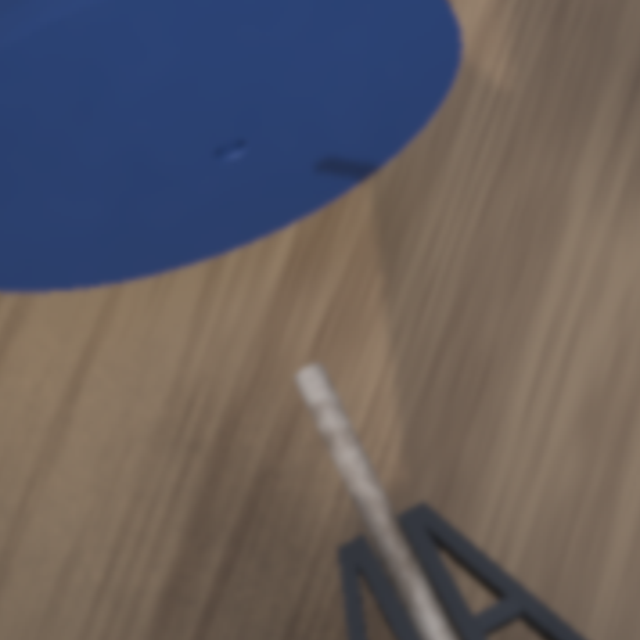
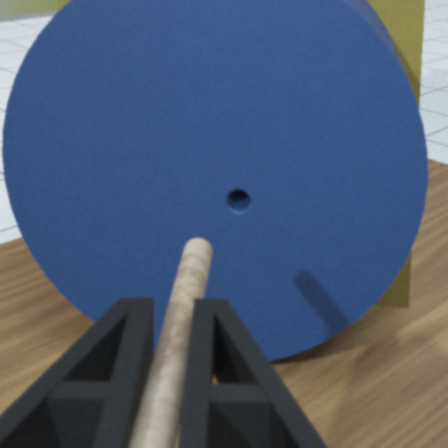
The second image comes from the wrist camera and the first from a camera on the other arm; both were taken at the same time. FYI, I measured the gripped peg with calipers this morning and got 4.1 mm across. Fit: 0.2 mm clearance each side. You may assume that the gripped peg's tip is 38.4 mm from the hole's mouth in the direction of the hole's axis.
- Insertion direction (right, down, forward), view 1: [-0.37, -0.87, 0.34]
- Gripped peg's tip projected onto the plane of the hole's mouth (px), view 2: (232, 159)
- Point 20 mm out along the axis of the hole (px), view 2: (224, 248)
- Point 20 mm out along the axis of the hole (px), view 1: (277, 270)
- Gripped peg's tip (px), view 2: (198, 251)
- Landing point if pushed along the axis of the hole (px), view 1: (214, 127)
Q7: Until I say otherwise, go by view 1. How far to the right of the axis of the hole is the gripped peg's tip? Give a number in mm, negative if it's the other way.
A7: -1.0
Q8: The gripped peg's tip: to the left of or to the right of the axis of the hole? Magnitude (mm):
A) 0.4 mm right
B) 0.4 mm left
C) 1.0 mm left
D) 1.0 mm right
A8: C
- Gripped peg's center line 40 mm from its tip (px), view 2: (156, 429)
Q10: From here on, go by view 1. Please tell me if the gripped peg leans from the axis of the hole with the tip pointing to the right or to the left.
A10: Left
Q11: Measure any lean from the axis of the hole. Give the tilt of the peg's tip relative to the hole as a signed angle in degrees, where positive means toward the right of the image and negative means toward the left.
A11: -4°
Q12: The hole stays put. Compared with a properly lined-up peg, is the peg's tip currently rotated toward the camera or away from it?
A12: The tip is rotated 3° away from the camera.
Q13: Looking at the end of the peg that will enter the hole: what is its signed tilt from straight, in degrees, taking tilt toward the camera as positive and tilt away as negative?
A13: -3°
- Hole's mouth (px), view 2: (238, 201)
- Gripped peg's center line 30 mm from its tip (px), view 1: (406, 574)
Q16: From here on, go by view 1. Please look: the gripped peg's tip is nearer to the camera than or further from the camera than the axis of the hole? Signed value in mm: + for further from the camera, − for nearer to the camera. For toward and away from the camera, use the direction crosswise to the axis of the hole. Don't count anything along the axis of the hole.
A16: -8.7
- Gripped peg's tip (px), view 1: (308, 372)
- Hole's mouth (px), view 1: (231, 150)
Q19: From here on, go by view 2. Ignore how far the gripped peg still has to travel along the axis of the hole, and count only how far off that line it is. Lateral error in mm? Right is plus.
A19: -3.8 mm
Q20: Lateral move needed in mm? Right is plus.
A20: 3.8 mm
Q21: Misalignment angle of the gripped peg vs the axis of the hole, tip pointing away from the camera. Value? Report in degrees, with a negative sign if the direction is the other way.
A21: 5
